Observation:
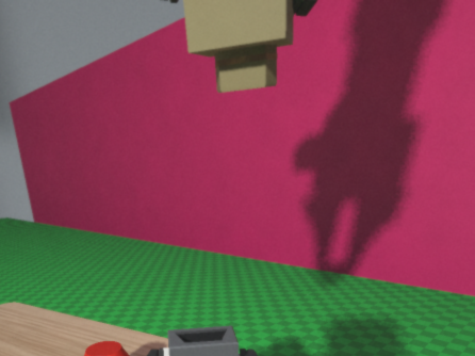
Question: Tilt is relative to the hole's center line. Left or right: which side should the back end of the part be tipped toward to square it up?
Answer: Right
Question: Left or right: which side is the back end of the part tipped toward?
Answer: Left
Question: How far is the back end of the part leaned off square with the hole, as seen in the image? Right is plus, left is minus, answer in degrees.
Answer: -6°
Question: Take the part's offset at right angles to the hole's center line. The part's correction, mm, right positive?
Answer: -8.8 mm
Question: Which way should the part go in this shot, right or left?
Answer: It should go left.
